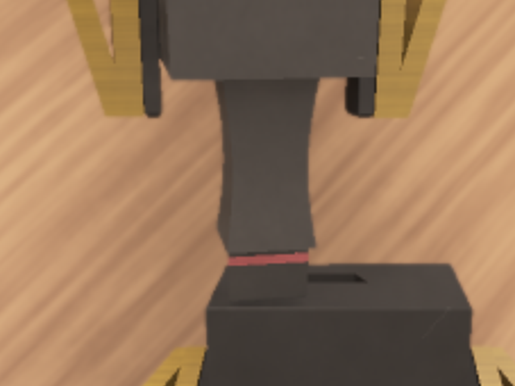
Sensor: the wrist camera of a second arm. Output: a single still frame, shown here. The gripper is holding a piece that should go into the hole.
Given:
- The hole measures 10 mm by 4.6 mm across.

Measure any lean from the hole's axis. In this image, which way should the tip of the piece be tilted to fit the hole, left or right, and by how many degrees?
Right, 2 degrees
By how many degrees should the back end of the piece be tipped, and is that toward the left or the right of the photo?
2°, toward the left.
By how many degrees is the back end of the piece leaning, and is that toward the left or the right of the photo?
2°, toward the right.
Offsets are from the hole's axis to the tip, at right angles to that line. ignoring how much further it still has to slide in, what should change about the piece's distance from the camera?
make it farther
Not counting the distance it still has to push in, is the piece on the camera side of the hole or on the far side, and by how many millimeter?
On the camera side, 8.9 mm.
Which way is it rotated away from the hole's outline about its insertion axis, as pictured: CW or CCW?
CCW
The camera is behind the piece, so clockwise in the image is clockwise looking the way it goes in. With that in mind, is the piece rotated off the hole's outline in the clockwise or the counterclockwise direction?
It's rotated off in the counterclockwise direction.
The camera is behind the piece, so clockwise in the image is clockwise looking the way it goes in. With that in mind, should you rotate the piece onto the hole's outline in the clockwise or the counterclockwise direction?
Rotate it in the clockwise direction.
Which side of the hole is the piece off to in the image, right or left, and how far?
Left, 7.5 mm
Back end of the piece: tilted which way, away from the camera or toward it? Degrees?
Toward the camera, 8°
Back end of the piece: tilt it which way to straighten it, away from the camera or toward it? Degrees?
Away from the camera, 8°
